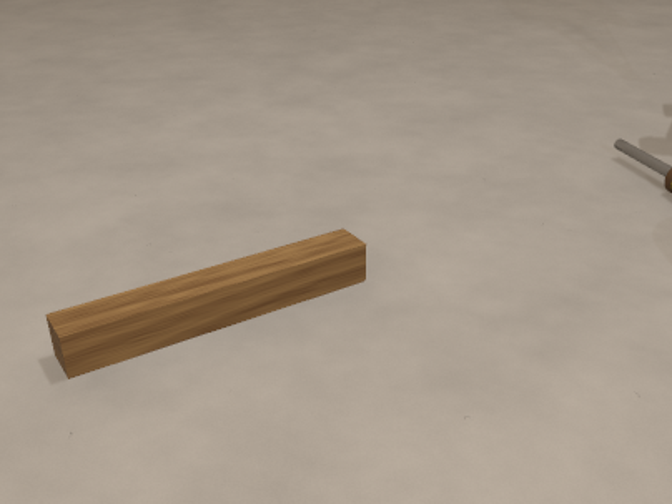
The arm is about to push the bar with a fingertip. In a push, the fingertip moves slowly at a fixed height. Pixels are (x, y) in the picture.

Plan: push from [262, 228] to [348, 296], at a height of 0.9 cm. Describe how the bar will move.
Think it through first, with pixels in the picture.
In the picture, it goes mostly right.
The center of mass is at [219, 296].
The push's line passes above the center of mass.
Pushing right, above the center of mass, turns it clockwise.
Answer: It slides, and turns clockwise by about 30° (seen from above).
